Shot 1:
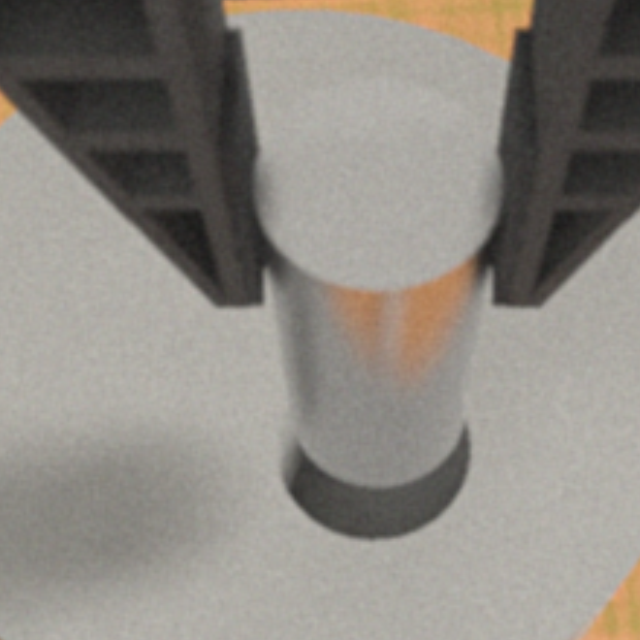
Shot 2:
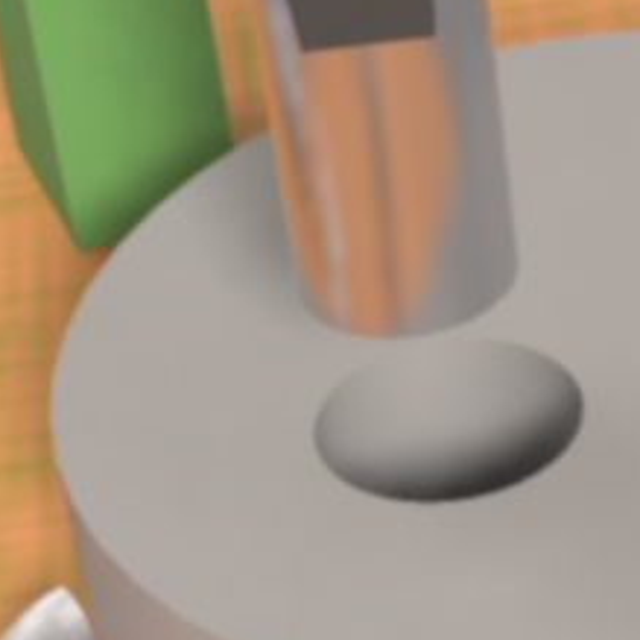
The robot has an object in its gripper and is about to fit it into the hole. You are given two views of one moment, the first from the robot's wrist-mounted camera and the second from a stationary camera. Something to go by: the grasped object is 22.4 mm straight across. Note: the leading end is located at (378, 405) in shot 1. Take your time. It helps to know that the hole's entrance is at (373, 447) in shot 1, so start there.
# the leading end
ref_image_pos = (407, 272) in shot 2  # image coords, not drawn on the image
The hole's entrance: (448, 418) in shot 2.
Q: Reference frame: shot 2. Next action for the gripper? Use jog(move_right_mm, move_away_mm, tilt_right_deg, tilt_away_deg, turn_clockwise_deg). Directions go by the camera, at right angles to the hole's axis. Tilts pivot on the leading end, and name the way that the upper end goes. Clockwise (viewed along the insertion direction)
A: jog(2.0, 0.5, 0, 0, 0)
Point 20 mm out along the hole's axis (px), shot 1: (373, 387)
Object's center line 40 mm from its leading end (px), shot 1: (378, 228)
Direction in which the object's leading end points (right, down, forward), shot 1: [0.00, 0.33, 0.94]
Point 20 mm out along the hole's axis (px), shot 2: (425, 257)
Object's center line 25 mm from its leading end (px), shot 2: (377, 55)
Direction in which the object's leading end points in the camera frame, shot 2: [0.12, 0.76, 0.64]
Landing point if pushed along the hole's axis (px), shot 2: (429, 424)
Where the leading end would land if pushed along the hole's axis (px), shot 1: (377, 460)

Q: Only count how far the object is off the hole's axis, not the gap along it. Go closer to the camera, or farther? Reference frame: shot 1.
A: Farther.

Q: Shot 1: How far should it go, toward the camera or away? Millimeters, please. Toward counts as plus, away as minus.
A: -2 mm
